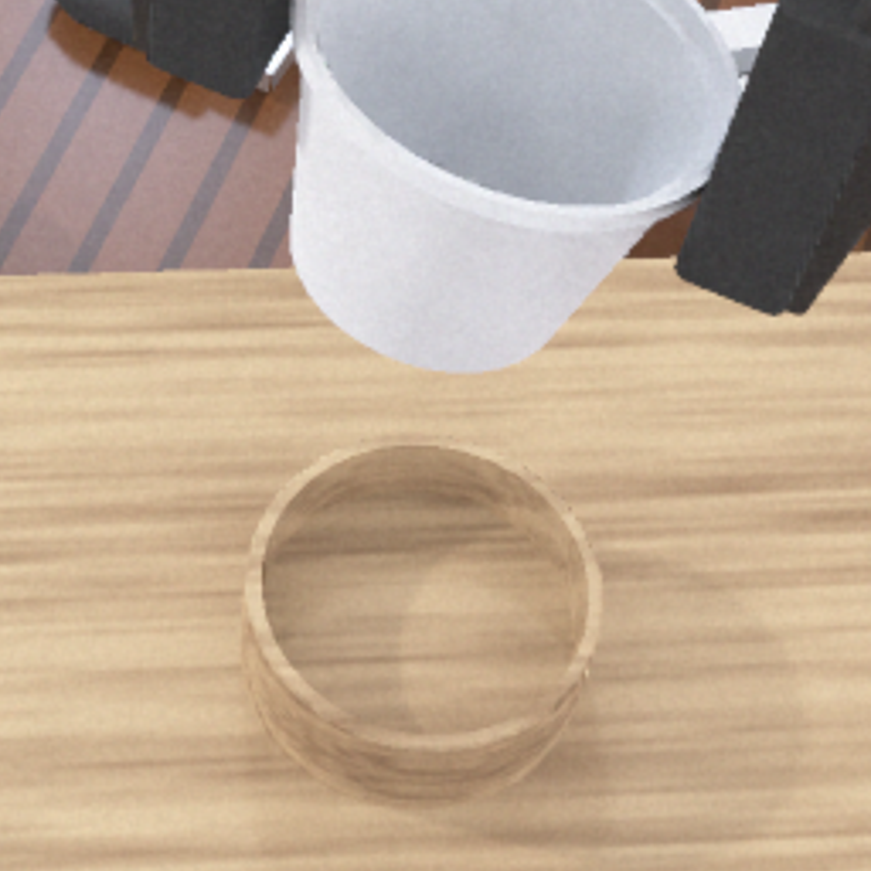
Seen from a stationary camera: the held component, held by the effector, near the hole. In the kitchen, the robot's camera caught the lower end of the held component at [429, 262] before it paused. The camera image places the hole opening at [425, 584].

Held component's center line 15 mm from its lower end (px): [477, 149]
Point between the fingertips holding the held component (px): [504, 96]
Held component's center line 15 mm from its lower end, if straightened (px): [447, 162]
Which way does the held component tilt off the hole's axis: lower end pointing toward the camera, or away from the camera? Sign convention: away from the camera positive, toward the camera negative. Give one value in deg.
-9
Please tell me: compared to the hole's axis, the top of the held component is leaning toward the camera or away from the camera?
Away
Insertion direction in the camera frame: [-0.06, 0.54, 0.84]
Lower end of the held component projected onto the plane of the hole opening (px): [363, 613]
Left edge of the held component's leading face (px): [293, 218]
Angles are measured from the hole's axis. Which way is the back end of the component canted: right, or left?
It's canted right.
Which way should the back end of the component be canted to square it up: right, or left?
It should be canted left.
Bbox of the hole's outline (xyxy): [261, 445, 589, 734]
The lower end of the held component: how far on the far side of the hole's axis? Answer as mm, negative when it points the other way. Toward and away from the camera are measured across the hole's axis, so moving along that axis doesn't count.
-5
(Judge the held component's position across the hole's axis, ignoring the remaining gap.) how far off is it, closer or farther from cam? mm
closer, 5 mm
